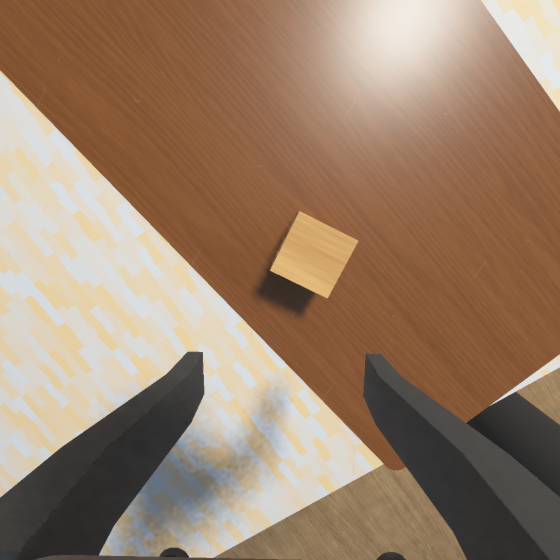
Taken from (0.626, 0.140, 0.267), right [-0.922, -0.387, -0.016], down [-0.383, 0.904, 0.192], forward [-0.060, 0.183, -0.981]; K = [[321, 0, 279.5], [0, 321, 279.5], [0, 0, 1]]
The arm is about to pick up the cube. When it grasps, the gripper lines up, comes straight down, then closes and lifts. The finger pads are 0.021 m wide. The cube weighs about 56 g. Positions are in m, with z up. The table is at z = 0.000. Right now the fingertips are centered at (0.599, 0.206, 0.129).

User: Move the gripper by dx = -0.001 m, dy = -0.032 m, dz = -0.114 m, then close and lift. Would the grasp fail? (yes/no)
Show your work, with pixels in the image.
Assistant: Open fingertips: (253, 272) and (348, 272)
Their height above the table: 0.015 m
Way in: clear.
The fingers overlap it by 0.030 m from their tips.
Width at the pads: 0.051 m
Once gripped, the pads press on it about 15° from head-on.
Weight: about 56 g
Center of mass: (311, 252), 0.017 m horizontally from the middle of where it's gripped
The pads can hold that.
Answer: no
